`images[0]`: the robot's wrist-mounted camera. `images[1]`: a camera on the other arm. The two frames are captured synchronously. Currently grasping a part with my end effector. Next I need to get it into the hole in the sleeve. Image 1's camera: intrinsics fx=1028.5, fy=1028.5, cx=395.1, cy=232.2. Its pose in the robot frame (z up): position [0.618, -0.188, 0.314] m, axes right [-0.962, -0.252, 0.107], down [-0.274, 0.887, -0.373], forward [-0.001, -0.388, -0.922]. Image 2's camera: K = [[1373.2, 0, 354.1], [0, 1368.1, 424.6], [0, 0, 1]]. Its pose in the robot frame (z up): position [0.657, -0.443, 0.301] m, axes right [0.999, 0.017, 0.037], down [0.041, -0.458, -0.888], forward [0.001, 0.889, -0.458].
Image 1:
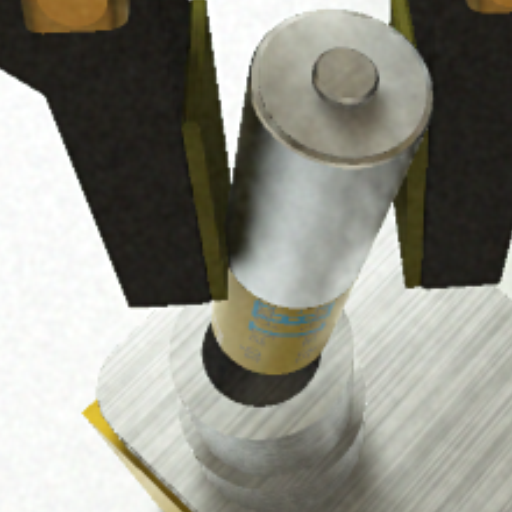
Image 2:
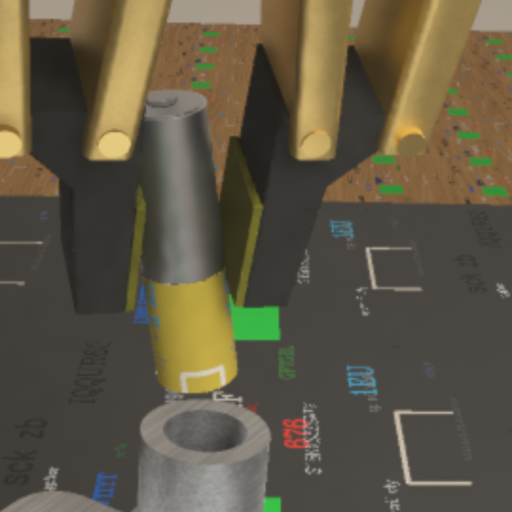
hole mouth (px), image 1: [262, 348]
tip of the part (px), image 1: [272, 317]
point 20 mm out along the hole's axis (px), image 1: [249, 290]
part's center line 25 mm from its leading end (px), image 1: [300, 226]
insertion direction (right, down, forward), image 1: [-0.05, 0.42, 0.90]
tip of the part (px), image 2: [197, 374]
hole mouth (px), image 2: [205, 430]
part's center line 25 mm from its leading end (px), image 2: [180, 246]
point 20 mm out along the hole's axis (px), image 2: [211, 332]
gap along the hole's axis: 11.6 mm
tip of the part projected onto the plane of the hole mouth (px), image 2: [194, 430]
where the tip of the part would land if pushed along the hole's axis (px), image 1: [278, 349]
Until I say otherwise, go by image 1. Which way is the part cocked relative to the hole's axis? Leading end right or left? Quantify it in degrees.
10° left
